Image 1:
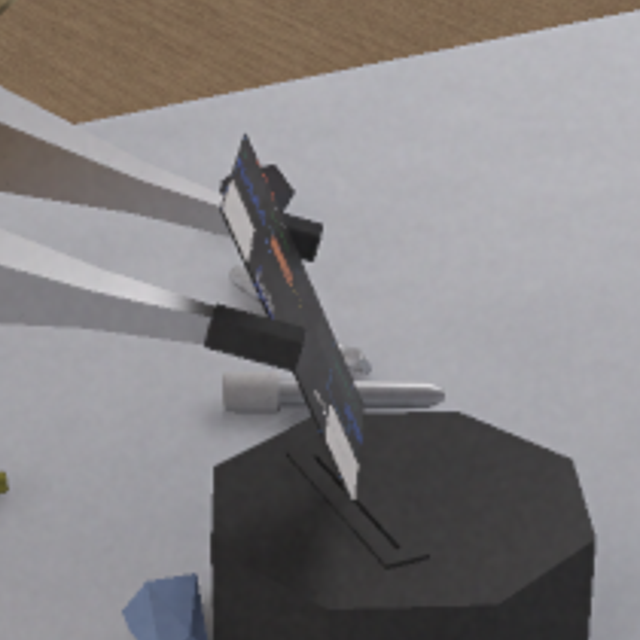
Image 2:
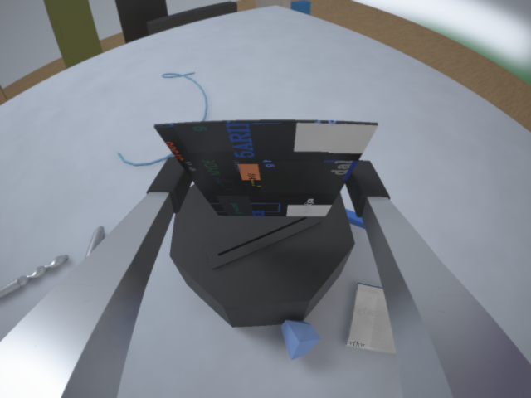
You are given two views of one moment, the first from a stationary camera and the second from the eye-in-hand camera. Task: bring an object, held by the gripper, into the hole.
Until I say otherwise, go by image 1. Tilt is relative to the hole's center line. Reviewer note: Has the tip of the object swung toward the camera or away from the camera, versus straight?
The tip has swung 2° toward the camera.
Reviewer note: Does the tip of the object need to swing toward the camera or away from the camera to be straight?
The tip needs to swing 2° away from the camera.
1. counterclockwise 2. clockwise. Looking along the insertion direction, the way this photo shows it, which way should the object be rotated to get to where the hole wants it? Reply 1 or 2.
1
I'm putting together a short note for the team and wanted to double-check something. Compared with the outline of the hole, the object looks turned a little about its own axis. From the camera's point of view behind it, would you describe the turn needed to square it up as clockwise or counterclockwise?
Counterclockwise
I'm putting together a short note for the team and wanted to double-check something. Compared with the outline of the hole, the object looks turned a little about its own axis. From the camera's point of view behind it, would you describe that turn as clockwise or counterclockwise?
Clockwise
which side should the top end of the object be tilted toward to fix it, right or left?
right
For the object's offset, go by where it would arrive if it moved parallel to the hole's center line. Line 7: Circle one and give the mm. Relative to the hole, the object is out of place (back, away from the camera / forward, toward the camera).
Forward, toward the camera, 4.0 mm
